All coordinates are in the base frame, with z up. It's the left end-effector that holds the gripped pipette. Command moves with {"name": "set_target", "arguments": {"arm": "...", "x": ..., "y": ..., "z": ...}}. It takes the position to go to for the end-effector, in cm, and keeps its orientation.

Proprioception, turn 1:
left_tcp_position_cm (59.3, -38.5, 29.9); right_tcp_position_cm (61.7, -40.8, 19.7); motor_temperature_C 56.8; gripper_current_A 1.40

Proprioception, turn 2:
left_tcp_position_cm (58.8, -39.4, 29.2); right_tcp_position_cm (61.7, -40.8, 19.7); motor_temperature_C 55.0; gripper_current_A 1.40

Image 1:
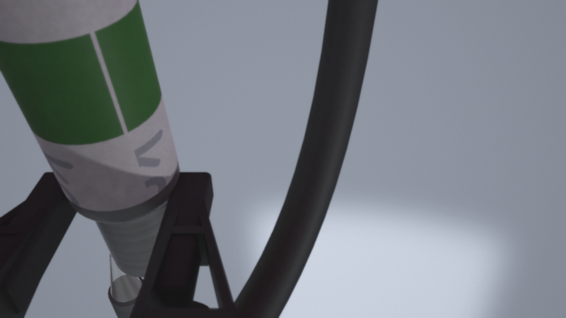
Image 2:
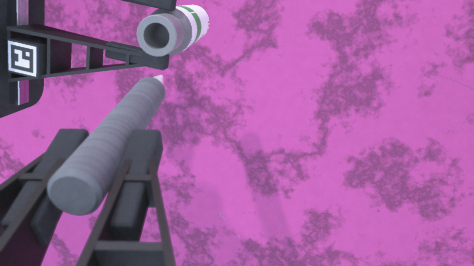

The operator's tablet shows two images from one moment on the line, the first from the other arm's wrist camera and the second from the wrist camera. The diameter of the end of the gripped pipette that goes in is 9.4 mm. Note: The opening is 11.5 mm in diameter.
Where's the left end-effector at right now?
(58.8, -39.4, 29.2)

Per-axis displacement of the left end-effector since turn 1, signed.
(-0.5, -0.9, -0.7)

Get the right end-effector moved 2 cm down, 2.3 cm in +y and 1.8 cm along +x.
{"name": "set_target", "arguments": {"arm": "right", "x": 63.5, "y": -38.5, "z": 17.7}}
